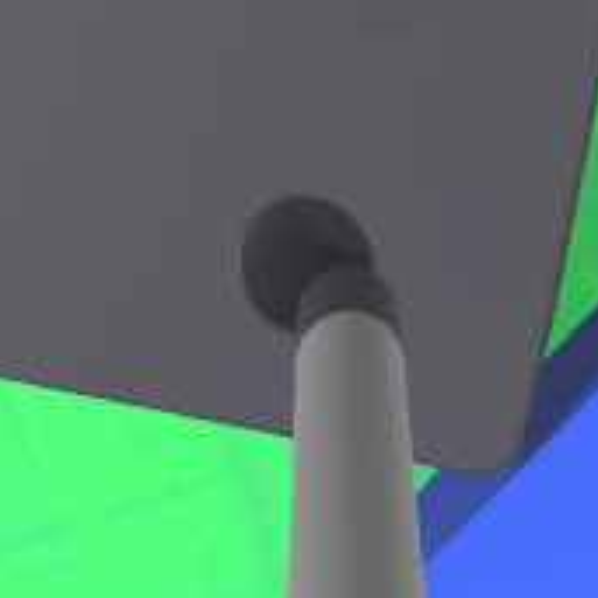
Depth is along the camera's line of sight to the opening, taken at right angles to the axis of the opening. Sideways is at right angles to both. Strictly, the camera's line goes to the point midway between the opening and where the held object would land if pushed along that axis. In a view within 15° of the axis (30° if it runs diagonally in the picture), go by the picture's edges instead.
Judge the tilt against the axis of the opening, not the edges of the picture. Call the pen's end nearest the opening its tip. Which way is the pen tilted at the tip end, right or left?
Left
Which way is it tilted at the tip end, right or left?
left
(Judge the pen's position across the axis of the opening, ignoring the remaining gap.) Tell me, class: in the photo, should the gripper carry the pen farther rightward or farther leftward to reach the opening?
It should carry it farther leftward.
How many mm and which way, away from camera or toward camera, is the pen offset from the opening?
6 mm toward the camera.
